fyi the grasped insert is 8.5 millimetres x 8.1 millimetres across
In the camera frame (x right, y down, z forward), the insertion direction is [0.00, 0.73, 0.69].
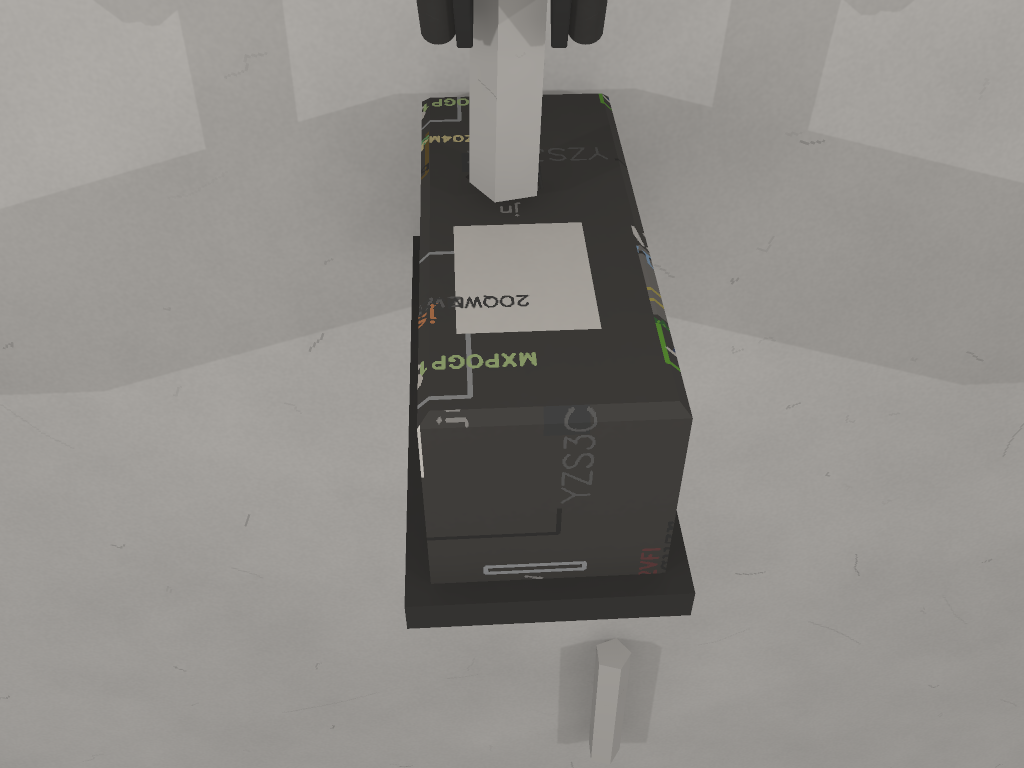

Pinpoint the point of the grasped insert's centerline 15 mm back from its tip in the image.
(510,65)

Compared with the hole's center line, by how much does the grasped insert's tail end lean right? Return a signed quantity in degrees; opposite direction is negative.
1

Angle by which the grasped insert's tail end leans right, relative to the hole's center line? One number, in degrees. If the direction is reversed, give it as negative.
1

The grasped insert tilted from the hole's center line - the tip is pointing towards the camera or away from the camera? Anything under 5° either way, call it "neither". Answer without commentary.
neither

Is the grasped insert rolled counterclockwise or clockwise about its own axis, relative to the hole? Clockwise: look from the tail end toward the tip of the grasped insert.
clockwise

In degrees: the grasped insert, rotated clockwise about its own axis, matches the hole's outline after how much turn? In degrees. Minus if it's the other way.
-3

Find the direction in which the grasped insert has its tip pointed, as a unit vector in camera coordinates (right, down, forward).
[-0.03, 0.73, 0.69]

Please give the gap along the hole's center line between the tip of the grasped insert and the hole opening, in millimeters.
1

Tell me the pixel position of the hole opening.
(507,175)

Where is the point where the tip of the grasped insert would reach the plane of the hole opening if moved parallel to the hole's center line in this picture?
(506,192)

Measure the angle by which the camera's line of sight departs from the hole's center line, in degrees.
58

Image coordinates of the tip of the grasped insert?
(506,183)

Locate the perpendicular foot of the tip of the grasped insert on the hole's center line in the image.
(507,166)

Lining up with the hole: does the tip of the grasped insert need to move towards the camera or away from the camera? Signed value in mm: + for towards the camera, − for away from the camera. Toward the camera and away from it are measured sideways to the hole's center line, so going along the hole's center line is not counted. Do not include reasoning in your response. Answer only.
-4

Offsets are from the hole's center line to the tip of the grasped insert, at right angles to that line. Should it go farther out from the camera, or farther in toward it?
Farther out from the camera, 4 mm.
